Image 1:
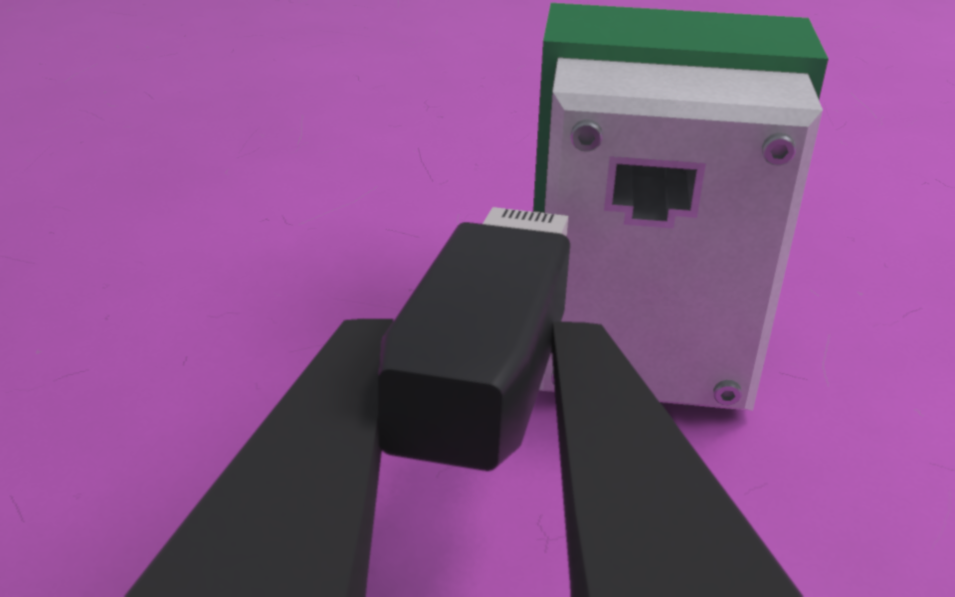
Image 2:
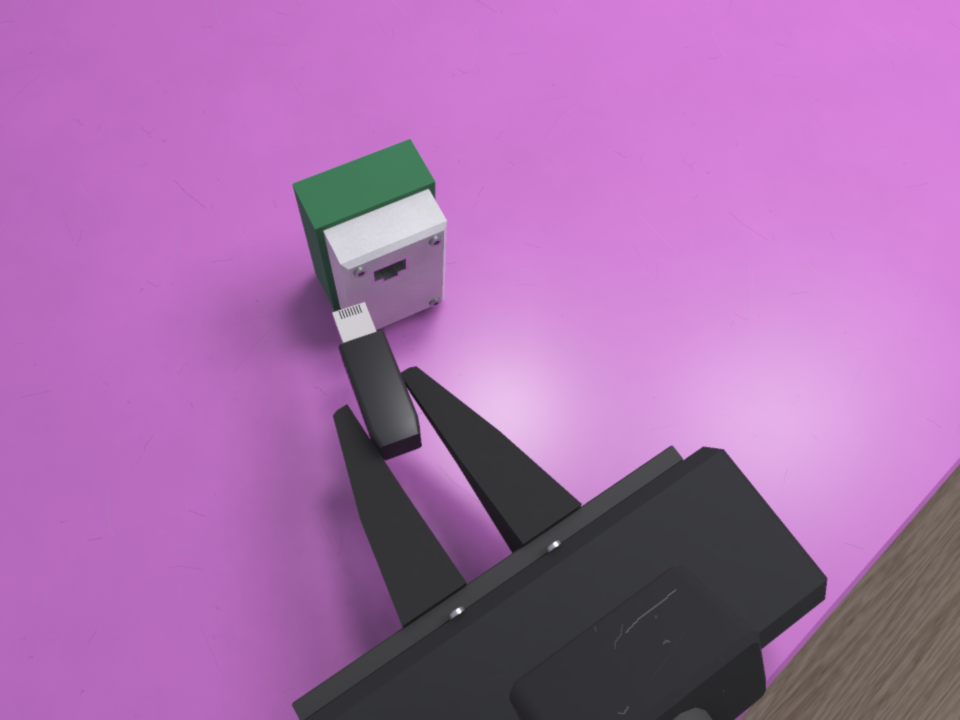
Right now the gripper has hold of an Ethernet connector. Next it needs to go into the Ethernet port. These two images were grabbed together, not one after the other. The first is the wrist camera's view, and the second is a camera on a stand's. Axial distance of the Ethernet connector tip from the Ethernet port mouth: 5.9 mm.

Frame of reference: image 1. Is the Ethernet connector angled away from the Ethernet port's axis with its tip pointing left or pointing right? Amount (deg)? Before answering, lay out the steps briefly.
Tip at (529, 231)
50 mm back along its center line: (450, 396)
If it were straight, that would be at (493, 455)
The difference has a component of 42.4 px left
At about 9.08 px/mm, that's 42.4 / 9.08 = 4.7 mm
Its back end leans asin(4.7 / 50) = 5° that way, so its tip points right
=> right, 5°
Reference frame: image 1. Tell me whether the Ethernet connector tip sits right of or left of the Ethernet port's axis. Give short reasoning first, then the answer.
Tip at (529, 231), Ethernet port at (653, 187)
Gap along the axis ≈ 5.9 mm
Pushed straight in, it lands at (532, 212)
Its miss has a component of 120.0 px left
Scale that way ≈ 6.48 px/mm
Offset = 120.0 / 6.48 = 18.5 mm
=> left
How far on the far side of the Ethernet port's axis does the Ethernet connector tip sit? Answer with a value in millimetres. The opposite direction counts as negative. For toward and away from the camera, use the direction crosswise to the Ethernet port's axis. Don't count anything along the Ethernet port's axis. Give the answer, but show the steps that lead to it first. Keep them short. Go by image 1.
Image 1: tip at (529, 231), Ethernet port at (653, 187)
Image 2: tip at (349, 312), Ethernet port at (390, 270)
Let g be the gap along the axis, d the offset away from image 1's camera, and s the offset to the right in image 1
s ≈ -18.5 mm
In image 1 it looks 5.3 mm out along the axis: 0.46 g + 0.88 d + 0.12 s = 5.3
In image 2 it looks 6.4 mm out along the axis: 0.89 g + 0.45 d + 0.07 s = 6.4
Solving: g = 5.9 mm, d = 5.5 mm
=> 5.5
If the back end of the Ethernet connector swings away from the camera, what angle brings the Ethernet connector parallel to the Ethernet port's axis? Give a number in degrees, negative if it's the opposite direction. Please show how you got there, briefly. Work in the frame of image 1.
Tip at (529, 231)
50 mm back along its center line: (450, 396)
If it were straight, that would be at (493, 455)
The difference has a component of 51.4 px towards the camera
At about 6.93 px/mm, that's 51.4 / 6.93 = 7.4 mm
Its back end leans asin(7.4 / 50) = 9° that way, so its tip points away from the camera
=> 9
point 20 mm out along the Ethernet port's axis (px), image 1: (657, 254)
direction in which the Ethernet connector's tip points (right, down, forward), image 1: [0.22, -0.42, 0.88]
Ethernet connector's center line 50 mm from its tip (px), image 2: (396, 433)
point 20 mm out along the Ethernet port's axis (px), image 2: (415, 316)
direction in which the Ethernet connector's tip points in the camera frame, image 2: [-0.36, -0.79, 0.49]
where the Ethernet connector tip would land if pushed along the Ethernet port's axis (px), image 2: (343, 298)
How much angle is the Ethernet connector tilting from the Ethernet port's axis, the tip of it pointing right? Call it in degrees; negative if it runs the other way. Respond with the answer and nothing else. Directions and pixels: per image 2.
4
